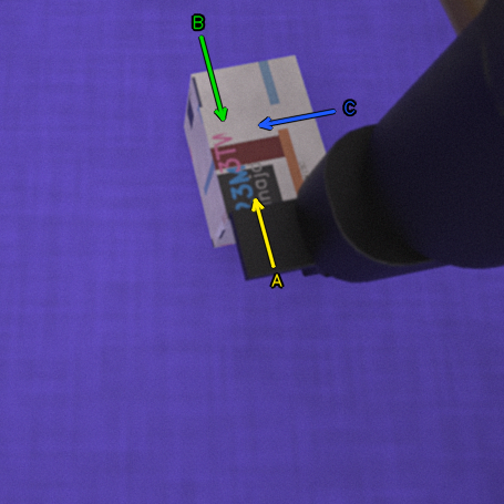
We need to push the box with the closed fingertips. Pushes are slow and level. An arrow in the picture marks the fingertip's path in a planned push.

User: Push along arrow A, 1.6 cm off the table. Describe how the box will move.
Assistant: It slides along with almost no turn.
